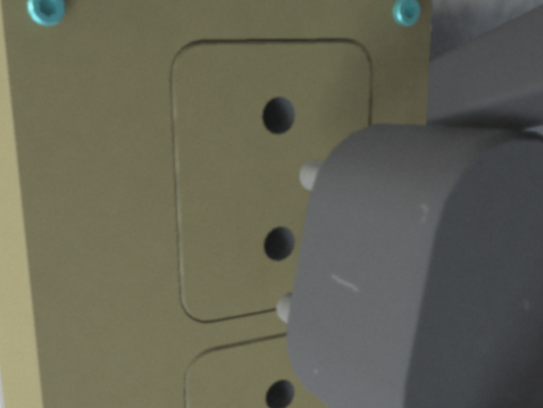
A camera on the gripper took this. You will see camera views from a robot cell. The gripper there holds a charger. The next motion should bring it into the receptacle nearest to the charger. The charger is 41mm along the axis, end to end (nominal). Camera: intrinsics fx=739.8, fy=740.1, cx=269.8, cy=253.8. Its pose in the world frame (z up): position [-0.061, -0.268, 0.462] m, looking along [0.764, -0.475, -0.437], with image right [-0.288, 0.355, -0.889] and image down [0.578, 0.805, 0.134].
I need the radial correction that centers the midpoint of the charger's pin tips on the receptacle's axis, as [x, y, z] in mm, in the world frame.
[-5.7, -4.8, -0.2]
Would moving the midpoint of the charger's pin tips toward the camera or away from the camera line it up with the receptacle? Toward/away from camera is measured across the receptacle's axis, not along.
toward
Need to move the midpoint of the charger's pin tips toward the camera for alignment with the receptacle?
yes
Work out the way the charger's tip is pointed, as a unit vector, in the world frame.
[0.69, -0.72, -0.04]
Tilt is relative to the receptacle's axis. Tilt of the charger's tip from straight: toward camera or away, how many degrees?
Away, 3.4°
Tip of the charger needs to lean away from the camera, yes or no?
No
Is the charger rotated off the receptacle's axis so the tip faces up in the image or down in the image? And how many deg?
down, 2.4 degrees
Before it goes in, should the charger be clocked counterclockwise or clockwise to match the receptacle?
counterclockwise
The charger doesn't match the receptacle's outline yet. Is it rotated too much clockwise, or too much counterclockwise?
It's rotated too much clockwise.
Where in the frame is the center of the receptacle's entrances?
(279, 181)
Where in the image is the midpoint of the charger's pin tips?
(300, 241)
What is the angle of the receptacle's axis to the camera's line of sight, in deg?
29.6 degrees
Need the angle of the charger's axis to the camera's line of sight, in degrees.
29.3 degrees
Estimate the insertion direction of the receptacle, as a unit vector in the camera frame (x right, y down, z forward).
[-0.46, -0.24, 0.86]
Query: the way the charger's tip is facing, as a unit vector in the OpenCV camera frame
[-0.42, -0.19, 0.89]
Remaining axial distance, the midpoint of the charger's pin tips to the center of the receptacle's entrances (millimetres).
6.7 mm
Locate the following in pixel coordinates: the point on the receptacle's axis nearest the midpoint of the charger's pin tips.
(301, 189)
